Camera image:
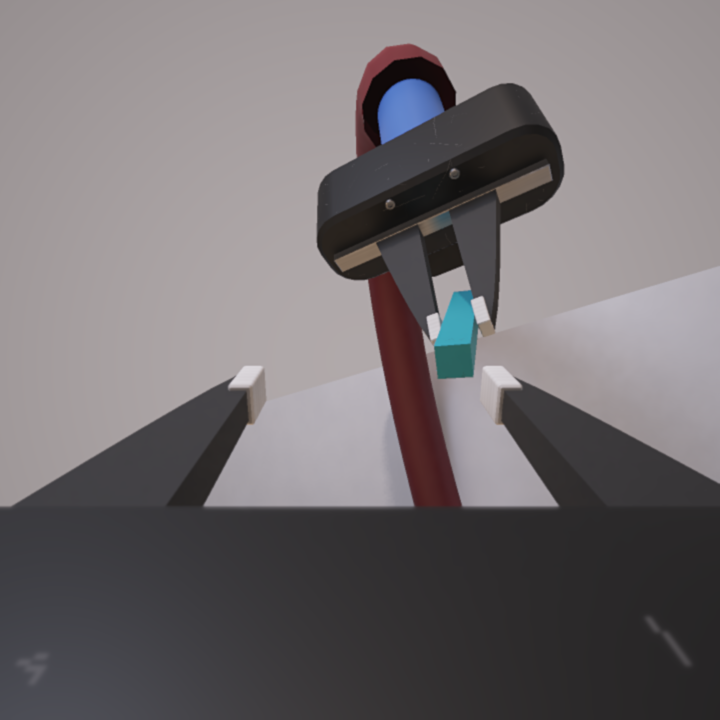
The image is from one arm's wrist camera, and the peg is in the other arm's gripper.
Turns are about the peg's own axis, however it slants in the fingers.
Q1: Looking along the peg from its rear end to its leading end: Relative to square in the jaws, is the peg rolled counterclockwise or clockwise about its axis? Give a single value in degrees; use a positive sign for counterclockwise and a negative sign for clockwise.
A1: 14.8
